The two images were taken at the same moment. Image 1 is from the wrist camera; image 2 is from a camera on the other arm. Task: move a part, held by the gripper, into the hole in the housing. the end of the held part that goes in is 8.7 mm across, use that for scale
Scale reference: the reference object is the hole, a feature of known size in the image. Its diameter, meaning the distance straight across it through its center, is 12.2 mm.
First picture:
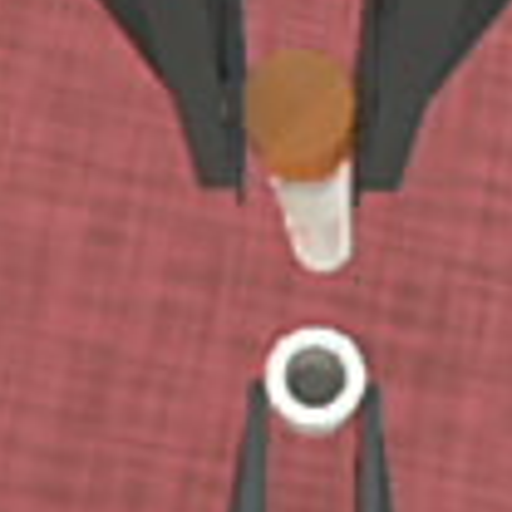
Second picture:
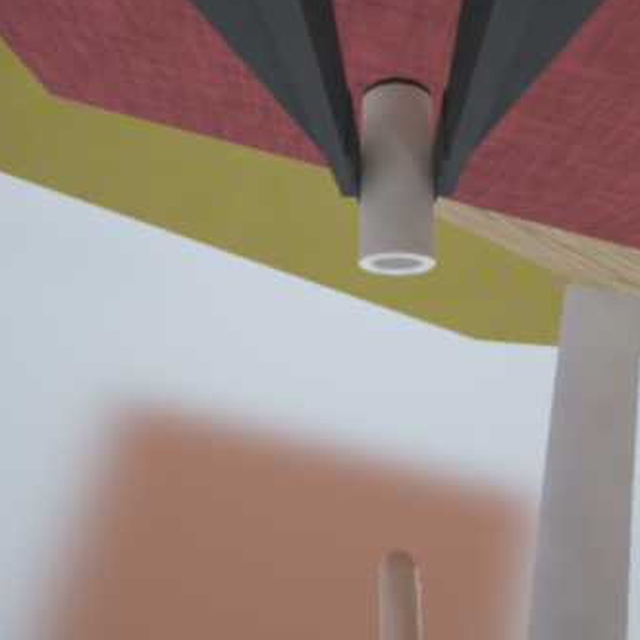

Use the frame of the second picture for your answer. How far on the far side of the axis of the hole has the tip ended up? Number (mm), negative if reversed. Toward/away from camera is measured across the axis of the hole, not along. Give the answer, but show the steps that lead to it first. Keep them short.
Tip at (397,549), hole at (397,265)
Gap along the axis ≈ 60.9 mm
Pushed straight in, it lands at (397,280)
Its miss has a component of 15.0 px away from the camera
Scale that way ≈ 1.0 px/mm
Offset = 15.0 / 1.0 = 15.0 mm
Answer: 15.0
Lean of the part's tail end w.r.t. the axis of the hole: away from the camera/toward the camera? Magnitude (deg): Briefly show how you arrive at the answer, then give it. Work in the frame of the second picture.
Tip at (397,549)
10 mm back along its center line: (399,603)
If it were straight, that would be at (397,603)
The difference has a component of 0.3 px toward the camera
At about 1.11 px/mm, that's 0.3 / 1.11 = 0.3 mm
Its tail end leans asin(0.3 / 10) = 2° that way, so its tip points away from the camera
Answer: 2° toward
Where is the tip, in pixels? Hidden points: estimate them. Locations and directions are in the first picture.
(323,246)
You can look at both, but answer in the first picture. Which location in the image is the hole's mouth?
(315,376)
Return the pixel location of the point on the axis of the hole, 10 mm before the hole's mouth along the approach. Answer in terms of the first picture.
(316,372)
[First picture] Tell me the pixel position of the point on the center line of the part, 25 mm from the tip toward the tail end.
(318,222)
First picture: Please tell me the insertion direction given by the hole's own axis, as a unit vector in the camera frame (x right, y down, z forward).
[-0.02, 0.19, 0.98]
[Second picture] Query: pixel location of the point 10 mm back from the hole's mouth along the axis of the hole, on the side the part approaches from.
(397,307)
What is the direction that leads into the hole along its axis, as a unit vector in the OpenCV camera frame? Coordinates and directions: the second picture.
[0.00, -0.92, 0.39]
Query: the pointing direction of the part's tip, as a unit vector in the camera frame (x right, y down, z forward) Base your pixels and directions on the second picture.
[-0.04, -0.91, 0.42]
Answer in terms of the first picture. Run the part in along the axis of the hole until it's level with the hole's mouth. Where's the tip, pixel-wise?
(316,298)
